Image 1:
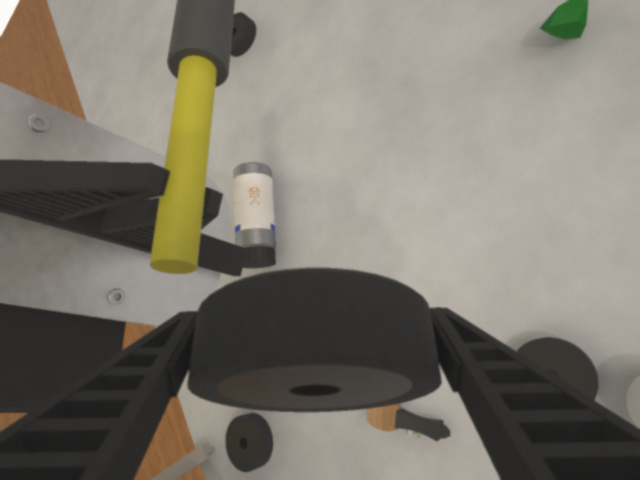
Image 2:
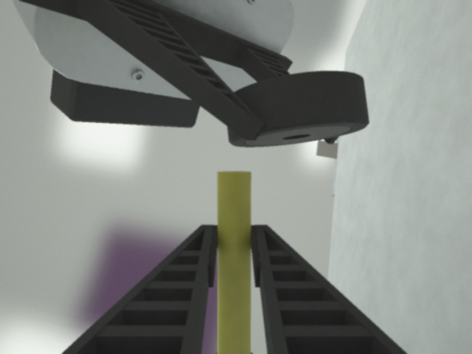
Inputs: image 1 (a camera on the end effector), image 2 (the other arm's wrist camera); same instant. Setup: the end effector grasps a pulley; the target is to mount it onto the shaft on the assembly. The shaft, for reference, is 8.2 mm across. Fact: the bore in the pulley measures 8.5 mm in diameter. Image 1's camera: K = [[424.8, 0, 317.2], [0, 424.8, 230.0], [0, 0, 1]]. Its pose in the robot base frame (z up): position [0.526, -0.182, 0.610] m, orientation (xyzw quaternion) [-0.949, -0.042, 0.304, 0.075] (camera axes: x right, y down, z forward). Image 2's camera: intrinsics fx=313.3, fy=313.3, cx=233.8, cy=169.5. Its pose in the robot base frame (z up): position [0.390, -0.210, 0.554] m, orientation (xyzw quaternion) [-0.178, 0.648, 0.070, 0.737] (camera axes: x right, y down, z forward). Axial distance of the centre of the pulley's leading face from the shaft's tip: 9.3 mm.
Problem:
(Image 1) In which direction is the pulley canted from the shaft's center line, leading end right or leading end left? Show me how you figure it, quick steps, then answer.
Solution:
Leading end at (314, 317)
10 mm back along its center line: (314, 375)
If it were straight, that would be at (315, 376)
The difference has a component of 1.7 px left
At about 5.9 px/mm, that's 1.7 / 5.9 = 0.3 mm
Its rear end leans asin(0.3 / 10) = 2° that way, so its leading end points right
Final answer: right

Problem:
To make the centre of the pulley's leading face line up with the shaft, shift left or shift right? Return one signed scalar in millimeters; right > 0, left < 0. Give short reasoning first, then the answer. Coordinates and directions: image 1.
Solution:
Leading end at (314, 317), shaft at (173, 267)
Gap along the axis ≈ 9.3 mm
Pushed straight on, it lands at (313, 267)
Its miss has a component of 139.4 px right
Scale that way ≈ 5.49 px/mm
Offset = 139.4 / 5.49 = 25.4 mm
Final answer: -25.4

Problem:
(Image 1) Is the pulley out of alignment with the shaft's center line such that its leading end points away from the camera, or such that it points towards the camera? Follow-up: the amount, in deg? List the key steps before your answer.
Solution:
Leading end at (314, 317)
10 mm back along its center line: (314, 375)
If it were straight, that would be at (315, 376)
The difference has a component of 1.6 px towards the camera
At about 1.17 px/mm, that's 1.6 / 1.17 = 1.4 mm
Its rear end leans asin(1.4 / 10) = 8° that way, so its leading end points away from the camera
Final answer: away, 8 degrees

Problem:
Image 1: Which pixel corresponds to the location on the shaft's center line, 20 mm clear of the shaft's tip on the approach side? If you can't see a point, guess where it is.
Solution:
(159, 383)

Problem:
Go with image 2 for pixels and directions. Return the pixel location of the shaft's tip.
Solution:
(234, 171)

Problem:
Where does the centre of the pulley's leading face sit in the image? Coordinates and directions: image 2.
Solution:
(296, 137)

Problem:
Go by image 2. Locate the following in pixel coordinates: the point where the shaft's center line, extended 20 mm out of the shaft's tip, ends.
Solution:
(234, 88)

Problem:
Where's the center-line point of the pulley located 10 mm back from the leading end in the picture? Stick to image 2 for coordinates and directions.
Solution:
(292, 103)

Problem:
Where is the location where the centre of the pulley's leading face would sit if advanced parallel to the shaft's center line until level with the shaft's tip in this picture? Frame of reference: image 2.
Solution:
(296, 168)
